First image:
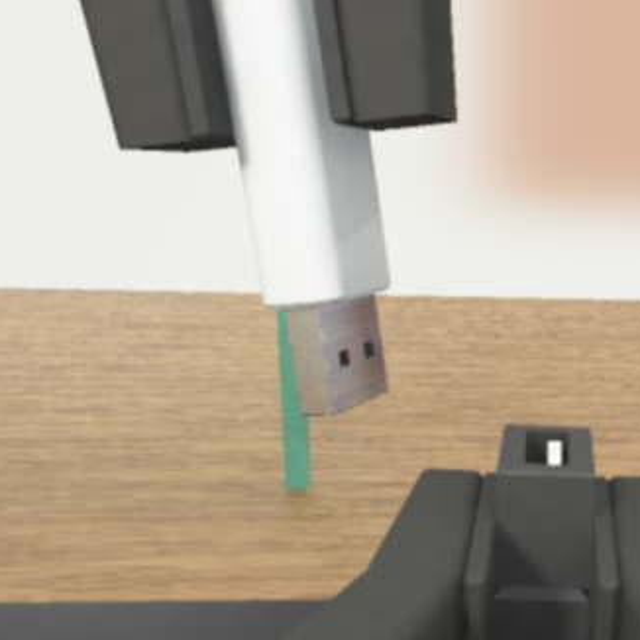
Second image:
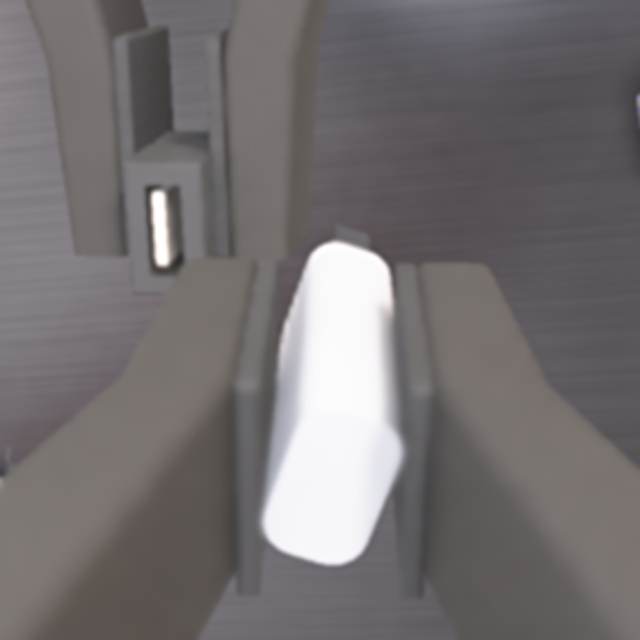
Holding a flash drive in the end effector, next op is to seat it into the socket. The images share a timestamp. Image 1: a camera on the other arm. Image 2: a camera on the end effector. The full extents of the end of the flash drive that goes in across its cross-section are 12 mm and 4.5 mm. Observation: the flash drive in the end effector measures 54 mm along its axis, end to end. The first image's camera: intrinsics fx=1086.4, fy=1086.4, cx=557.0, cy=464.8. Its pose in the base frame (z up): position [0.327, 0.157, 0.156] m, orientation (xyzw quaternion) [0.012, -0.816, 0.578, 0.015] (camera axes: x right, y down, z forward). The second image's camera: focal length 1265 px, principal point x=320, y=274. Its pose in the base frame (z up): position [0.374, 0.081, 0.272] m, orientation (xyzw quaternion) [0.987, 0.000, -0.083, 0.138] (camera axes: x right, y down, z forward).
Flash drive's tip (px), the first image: x=347, y=404
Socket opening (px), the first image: x=546, y=447
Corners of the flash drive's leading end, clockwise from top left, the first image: x=300, y=416, x=357, y=393, x=390, y=392, x=335, y=415
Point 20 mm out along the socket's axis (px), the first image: x=553, y=266
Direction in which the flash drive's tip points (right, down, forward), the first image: [0.10, 0.96, 0.25]
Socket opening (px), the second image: x=165, y=231
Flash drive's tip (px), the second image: x=336, y=271
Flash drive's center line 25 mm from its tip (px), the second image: x=334, y=351
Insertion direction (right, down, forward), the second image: [0.16, -0.29, 0.94]
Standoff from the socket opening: 3.0 mm
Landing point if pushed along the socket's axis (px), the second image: x=339, y=264
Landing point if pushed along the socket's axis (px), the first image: x=347, y=429
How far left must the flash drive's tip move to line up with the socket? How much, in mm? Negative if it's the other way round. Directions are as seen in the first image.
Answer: -22.4
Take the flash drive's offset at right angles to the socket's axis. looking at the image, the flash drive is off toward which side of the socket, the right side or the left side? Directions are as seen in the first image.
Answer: the left side
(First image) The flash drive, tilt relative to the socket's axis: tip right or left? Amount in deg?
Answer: 8° right
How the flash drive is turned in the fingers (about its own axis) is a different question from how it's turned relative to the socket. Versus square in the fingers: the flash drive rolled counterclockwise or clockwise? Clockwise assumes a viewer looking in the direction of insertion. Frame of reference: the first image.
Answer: Clockwise
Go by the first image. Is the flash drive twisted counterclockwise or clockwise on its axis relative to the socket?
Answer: Clockwise
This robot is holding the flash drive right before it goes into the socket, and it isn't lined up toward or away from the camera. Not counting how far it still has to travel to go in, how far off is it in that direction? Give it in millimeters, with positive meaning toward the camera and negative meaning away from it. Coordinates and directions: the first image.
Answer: -6.2 mm
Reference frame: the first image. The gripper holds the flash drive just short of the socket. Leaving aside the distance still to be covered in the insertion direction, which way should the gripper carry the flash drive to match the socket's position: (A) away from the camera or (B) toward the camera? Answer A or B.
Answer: B
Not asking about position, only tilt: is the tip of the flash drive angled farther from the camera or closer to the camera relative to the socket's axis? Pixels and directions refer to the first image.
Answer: Closer
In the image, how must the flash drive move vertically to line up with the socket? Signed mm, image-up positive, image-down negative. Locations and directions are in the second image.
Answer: +3.4 mm
